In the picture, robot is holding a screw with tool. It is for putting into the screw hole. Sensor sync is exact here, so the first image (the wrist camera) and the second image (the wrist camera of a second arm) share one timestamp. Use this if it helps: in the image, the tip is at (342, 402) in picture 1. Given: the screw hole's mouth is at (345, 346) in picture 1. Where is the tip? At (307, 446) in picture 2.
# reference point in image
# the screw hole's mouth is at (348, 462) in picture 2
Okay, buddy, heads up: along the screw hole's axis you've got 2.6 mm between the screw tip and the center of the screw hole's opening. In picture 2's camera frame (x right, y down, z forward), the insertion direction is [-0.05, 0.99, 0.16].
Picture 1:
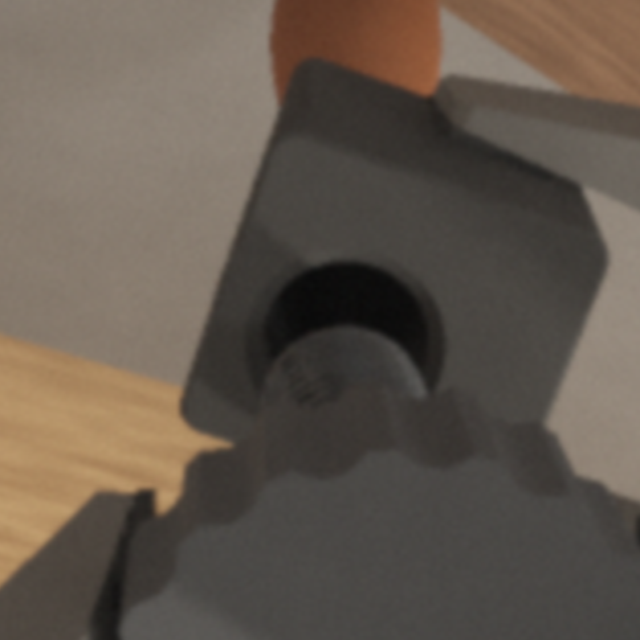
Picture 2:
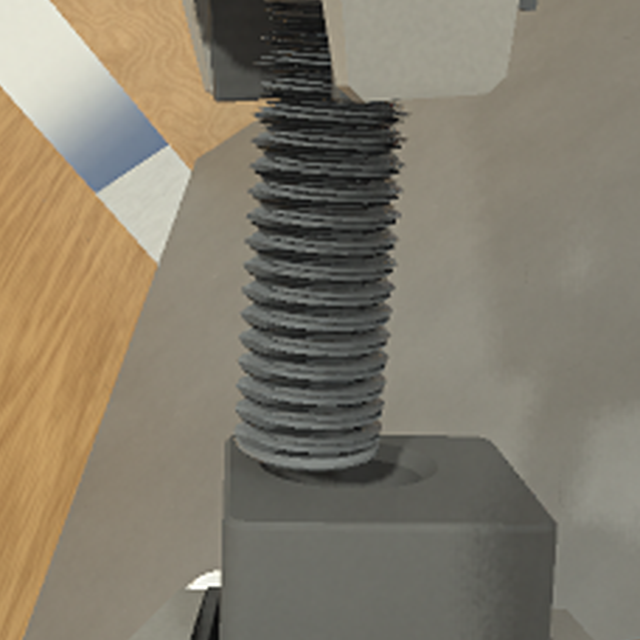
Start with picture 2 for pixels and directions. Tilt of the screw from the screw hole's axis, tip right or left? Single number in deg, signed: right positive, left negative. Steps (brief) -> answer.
Tip at (307, 446)
30 mm back along its center line: (323, 224)
If it were straight, that would be at (315, 221)
The difference has a component of 8.0 px right
At about 7.79 px/mm, that's 8.0 / 7.79 = 1.0 mm
Its back end leans asin(1.0 / 30) = 2° that way, so its tip points left
So: -2
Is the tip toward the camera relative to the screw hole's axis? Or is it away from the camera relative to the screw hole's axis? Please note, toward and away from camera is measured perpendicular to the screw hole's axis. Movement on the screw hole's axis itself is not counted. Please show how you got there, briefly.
Picture 2: tip at (307, 446), screw hole at (348, 462)
Picture 1: tip at (342, 402), screw hole at (345, 346)
Let g be the gap along the axis, d the offset away from picture 2's camera, and s the offset to the right in picture 2
s ≈ -5.6 mm
In picture 2 it looks 1.9 mm out along the axis: 0.96 g + 0.26 d = 1.9
In picture 1 it looks 0.2 mm across the axis (right is positive): -0.94 d + 0.34 s = 0.2
Solving: g = 2.6 mm, d = -2.2 mm
So: Toward
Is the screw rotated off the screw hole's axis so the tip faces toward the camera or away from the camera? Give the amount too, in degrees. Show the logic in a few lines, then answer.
If it were straight, the screw would be seen about 75° from end-on
It's seen about 71° from end-on
Its back end leans 75 - 71 = 4° toward the camera, so its tip points away from the camera
So: 4° away
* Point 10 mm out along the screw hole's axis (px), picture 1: (342, 374)
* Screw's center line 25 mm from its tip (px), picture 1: (356, 486)
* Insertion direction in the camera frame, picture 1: [-0.02, -0.20, 0.98]
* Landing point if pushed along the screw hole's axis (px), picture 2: (306, 465)
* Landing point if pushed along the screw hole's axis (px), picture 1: (342, 394)
